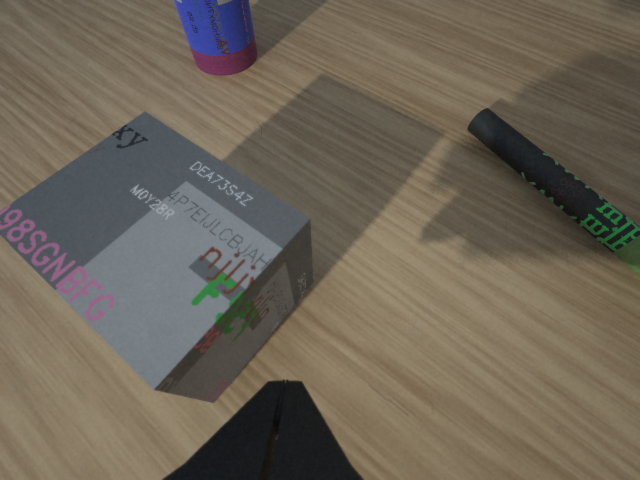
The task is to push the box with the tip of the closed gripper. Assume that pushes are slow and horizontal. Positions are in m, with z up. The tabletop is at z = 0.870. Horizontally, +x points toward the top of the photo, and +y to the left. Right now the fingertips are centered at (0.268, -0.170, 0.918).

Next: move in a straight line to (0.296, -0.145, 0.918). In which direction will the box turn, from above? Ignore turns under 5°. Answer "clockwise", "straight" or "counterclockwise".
straight
